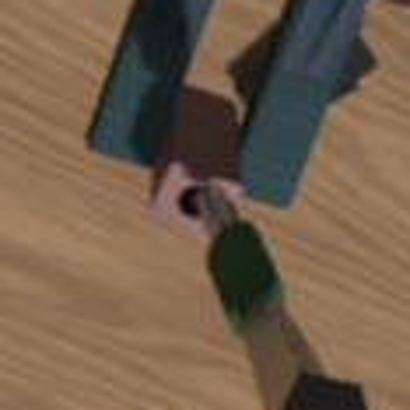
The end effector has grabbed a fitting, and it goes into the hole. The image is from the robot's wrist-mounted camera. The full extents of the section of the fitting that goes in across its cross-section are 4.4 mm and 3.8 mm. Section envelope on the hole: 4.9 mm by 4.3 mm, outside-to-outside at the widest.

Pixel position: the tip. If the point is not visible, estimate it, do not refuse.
(210, 198)
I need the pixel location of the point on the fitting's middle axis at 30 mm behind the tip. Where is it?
(275, 349)
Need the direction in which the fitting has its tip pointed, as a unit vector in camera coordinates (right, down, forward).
[-0.27, -0.39, 0.88]
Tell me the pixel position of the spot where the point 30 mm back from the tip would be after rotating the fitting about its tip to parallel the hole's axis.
(213, 343)
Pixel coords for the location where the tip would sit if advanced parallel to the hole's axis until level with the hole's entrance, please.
(209, 183)
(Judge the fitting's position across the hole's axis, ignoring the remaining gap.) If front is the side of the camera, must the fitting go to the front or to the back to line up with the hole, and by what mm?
To the back, 2 mm.
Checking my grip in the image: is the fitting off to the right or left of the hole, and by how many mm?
Right, 2 mm
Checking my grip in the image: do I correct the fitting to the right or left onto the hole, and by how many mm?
Left, 2 mm
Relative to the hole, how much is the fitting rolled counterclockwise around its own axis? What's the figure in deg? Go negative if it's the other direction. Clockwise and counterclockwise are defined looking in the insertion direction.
0.1
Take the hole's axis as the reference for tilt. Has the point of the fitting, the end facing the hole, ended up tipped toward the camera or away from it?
Toward the camera
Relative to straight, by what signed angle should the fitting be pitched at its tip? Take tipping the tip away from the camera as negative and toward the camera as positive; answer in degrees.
-2.4°
